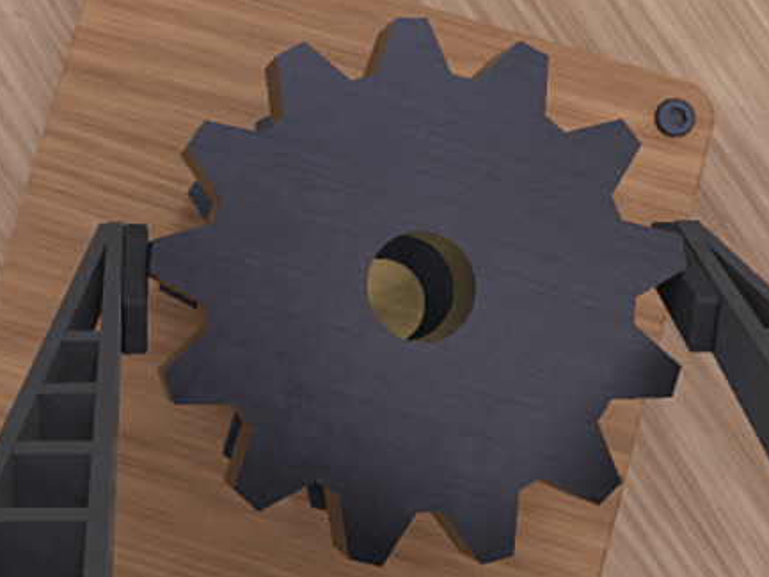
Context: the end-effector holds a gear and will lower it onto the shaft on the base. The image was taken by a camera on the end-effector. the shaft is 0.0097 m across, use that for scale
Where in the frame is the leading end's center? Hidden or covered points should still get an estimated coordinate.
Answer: [402, 287]
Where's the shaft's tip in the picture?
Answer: [381, 302]
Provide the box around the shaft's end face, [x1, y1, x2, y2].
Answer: [339, 259, 424, 345]
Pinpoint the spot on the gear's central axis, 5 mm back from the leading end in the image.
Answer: [412, 287]
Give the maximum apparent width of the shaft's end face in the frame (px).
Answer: 87
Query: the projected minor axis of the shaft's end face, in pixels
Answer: 85
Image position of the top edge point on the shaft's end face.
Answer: [380, 259]
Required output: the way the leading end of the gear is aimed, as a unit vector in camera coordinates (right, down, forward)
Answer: [-0.07, 0.17, 0.98]
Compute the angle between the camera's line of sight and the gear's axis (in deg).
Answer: 12
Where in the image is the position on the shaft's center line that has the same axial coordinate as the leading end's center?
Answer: [400, 305]
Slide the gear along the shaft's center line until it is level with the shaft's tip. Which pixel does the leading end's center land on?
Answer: [383, 286]
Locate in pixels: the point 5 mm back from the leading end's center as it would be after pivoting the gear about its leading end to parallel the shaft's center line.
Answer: [407, 288]
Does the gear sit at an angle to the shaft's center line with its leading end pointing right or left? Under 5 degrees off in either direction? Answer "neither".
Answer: left
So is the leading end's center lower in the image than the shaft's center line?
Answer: no
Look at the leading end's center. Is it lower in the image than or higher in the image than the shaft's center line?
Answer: higher
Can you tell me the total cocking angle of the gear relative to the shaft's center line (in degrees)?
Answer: 6
